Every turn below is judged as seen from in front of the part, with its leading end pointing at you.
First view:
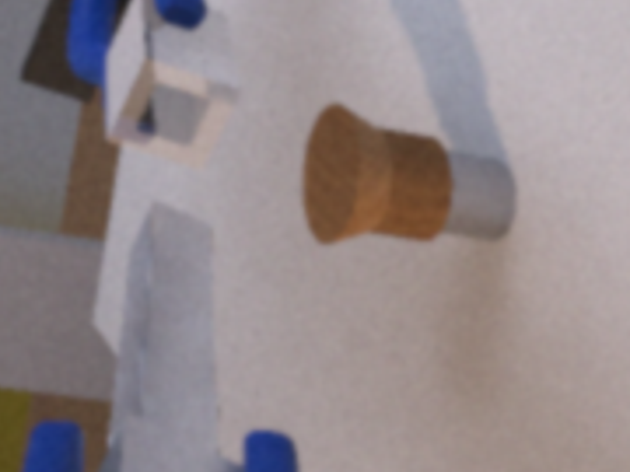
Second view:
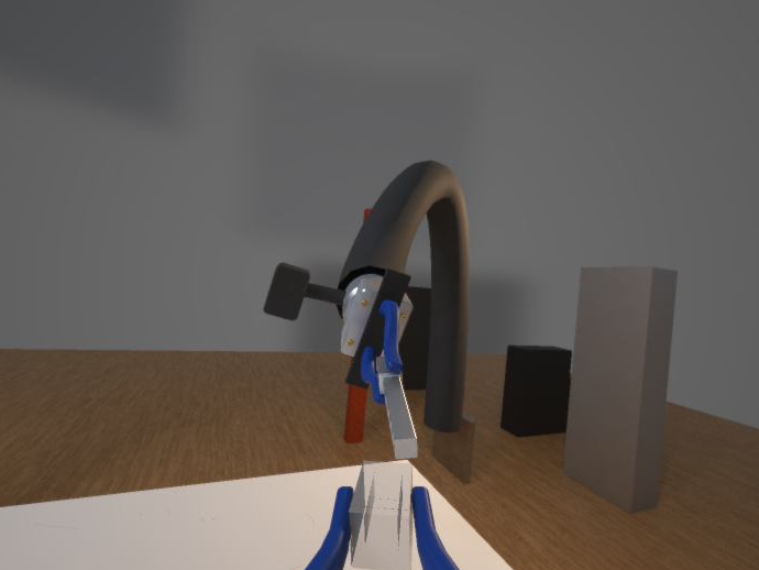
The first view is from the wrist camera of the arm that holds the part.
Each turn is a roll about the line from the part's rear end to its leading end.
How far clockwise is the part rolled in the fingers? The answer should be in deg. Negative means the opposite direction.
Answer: -23.6
